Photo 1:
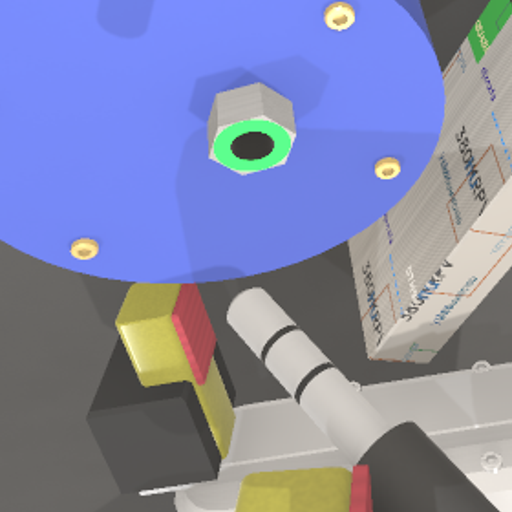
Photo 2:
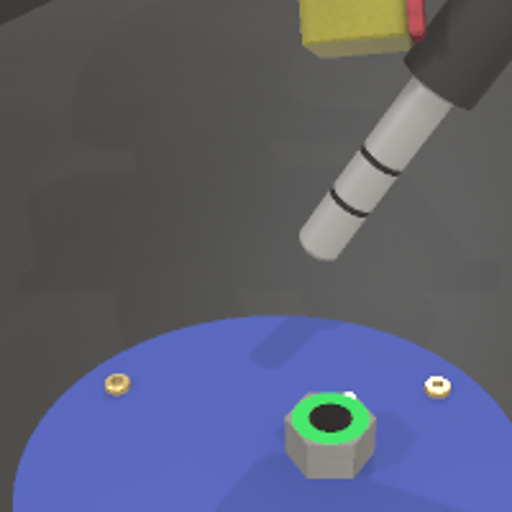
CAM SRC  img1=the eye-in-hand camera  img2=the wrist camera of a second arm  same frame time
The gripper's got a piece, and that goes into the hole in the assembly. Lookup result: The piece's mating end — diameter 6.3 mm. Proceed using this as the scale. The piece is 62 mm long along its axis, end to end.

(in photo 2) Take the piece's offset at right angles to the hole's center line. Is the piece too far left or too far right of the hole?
left

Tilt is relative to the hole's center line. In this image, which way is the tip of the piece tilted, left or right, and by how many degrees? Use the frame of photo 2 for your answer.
Left, 31 degrees

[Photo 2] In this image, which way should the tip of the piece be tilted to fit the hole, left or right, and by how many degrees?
Right, 31 degrees

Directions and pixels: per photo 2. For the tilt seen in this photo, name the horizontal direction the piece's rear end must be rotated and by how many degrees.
Left, 31°

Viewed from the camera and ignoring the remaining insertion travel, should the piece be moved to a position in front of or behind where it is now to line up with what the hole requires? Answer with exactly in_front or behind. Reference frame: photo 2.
in_front
